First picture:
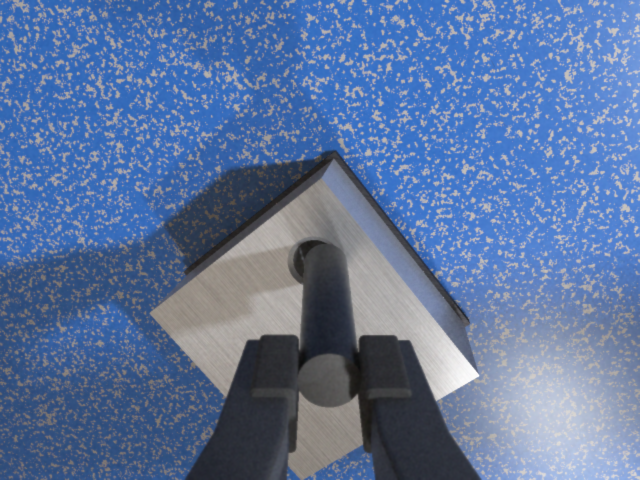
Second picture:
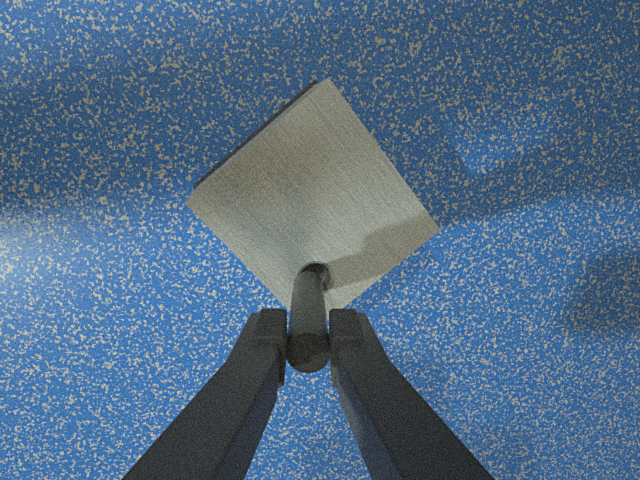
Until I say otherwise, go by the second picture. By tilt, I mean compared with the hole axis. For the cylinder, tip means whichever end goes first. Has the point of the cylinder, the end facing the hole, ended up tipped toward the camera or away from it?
Away from it

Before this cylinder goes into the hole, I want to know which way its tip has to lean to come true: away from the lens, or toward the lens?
Toward the lens

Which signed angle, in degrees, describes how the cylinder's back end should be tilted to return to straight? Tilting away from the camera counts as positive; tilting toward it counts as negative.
+6°

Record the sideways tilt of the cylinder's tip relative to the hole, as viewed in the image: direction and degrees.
Right, 6°

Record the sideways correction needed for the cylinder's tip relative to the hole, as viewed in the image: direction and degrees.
Left, 6°

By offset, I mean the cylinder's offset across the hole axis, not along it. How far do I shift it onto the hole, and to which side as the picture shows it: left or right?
4.0 mm to the right

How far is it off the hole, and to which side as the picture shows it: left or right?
4.0 mm to the left

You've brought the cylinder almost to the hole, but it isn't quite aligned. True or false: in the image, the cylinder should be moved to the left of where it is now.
False
